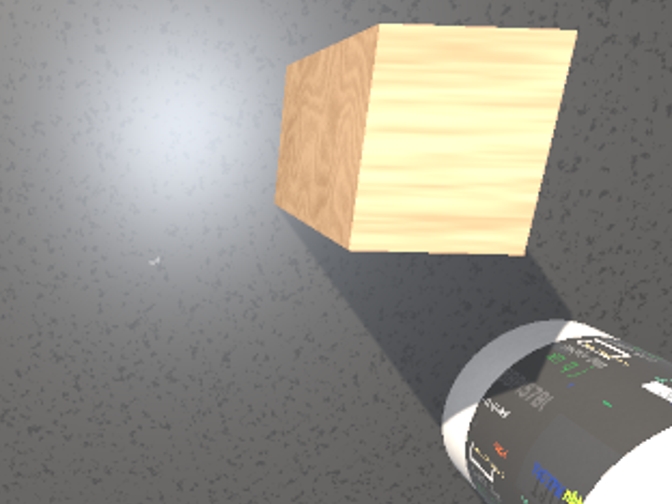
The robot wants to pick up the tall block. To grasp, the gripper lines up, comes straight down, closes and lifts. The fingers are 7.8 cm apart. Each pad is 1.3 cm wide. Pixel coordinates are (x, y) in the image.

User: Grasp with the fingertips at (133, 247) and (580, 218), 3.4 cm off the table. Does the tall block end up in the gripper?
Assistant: Yes
